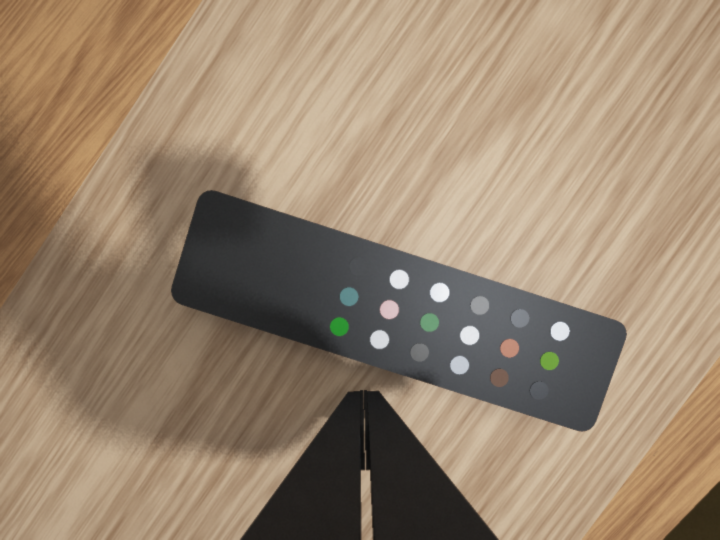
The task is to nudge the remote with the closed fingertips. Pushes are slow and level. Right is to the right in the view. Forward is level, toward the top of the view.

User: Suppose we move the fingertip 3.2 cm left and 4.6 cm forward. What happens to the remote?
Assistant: It slides, and turns clockwise by about 15° (seen from above).

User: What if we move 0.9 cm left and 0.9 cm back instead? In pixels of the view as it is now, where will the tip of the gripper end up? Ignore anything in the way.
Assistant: [341, 429]
